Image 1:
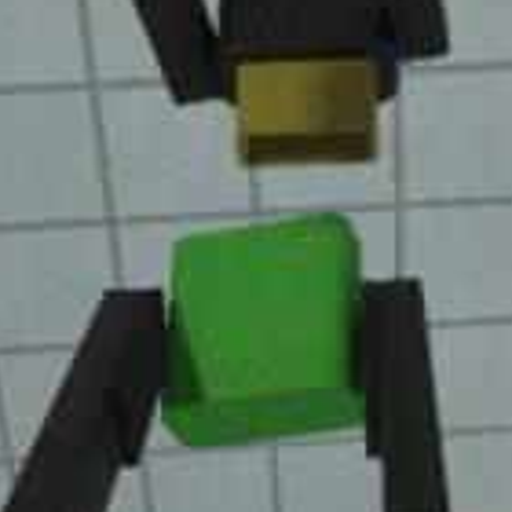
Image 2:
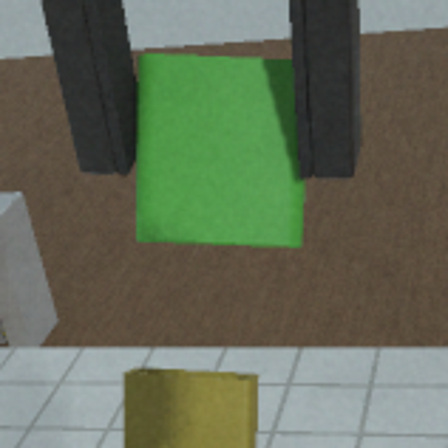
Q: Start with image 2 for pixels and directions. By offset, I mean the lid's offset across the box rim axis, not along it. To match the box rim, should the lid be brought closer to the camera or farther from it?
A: Farther
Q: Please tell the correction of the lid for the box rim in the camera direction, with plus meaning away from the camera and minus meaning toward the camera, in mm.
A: +4.4 mm
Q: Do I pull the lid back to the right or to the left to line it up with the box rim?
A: left
